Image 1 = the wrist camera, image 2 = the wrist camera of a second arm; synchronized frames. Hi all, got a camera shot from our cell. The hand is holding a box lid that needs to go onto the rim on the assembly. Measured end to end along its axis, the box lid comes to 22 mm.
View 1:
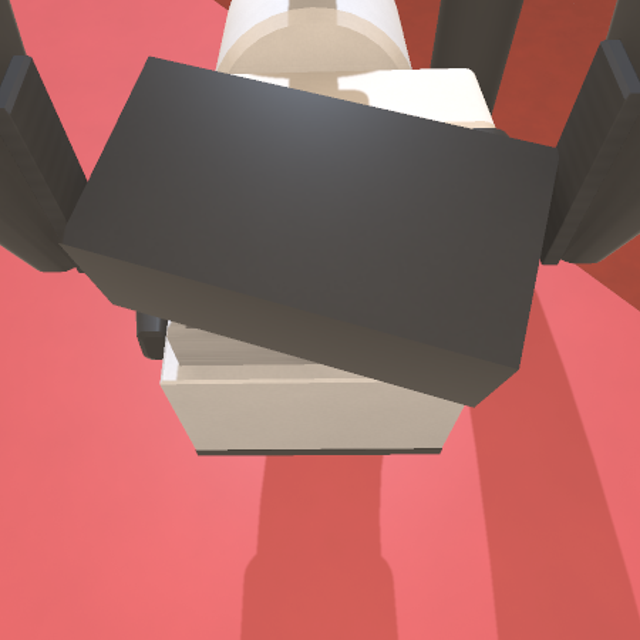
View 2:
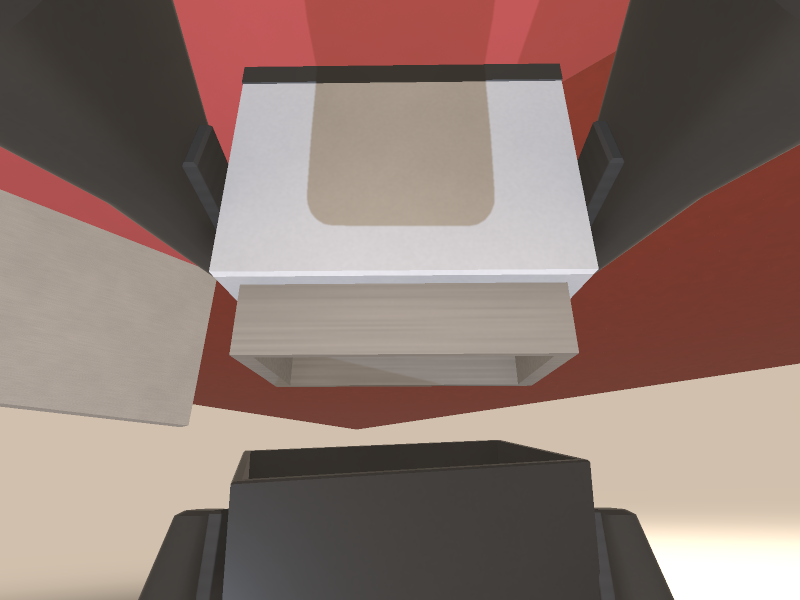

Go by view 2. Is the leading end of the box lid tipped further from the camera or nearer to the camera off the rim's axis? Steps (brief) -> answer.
If it were straight, the box lid would be seen about 88° from end-on
It's seen about 98° from end-on
Its tail end leans 98 - 88 = 10° further from the camera, so its leading end points nearer to the camera
Answer: Nearer
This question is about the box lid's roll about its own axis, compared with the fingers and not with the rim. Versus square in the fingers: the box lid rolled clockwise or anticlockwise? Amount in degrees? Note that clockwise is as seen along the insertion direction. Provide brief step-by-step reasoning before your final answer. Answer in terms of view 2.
Across its leading end, its midline runs from (238, 463) to (537, 448)
Square in the fingers, that would run from (248, 455) to (558, 454)
So it's rolled about 17° clockwise
Answer: Clockwise, 17°
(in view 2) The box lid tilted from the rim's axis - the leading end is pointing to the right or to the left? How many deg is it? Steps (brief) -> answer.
Leading end at (403, 454)
20 mm back along its center line: (403, 574)
If it were straight, that would be at (403, 581)
The difference has a component of 0.1 px to the left
At about 5.81 px/mm, that's 0.1 / 5.81 = 0.0 mm
Its tail end leans asin(0.0 / 20) = 0° that way
Answer: 0°
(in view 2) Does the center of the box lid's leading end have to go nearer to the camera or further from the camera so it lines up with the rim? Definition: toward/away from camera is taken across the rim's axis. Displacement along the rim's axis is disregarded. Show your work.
View 2: leading end at (403, 454), rim at (403, 372)
View 1: leading end at (314, 266), rim at (315, 273)
Let g be the gap along the axis, d the offset away from view 2's camera, and s the offset to the right in view 2
s ≈ -0.2 mm
In view 2 it looks 15.0 mm out along the axis: 0.98 g + 0.21 d = 15.0
In view 1 it looks 1.1 mm out along the axis: 0.57 g - 0.82 d = 1.1
Solving: g = 13.6 mm, d = 8.1 mm
Answer: Nearer
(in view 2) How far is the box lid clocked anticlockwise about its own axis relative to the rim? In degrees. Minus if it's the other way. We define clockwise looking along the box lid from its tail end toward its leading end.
-17
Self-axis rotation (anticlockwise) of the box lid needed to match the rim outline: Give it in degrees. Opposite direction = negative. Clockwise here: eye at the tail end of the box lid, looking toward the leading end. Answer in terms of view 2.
17
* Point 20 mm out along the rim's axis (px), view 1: (315, 201)
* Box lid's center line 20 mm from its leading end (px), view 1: (313, 202)
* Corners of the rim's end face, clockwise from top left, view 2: (229, 355), (579, 353), (531, 385), (276, 387)
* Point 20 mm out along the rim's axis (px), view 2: (404, 494)
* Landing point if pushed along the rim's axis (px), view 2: (402, 381)
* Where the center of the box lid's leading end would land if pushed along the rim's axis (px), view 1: (315, 310)
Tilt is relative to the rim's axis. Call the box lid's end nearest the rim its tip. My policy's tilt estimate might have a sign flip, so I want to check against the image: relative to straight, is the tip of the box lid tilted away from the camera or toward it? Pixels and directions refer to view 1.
The tip is tilted away from the camera.
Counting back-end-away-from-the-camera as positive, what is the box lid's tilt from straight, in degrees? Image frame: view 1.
-10 degrees
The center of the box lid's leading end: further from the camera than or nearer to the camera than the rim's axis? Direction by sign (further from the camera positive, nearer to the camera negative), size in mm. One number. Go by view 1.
-8.1
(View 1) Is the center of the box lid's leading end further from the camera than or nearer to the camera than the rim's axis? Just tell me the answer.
Nearer
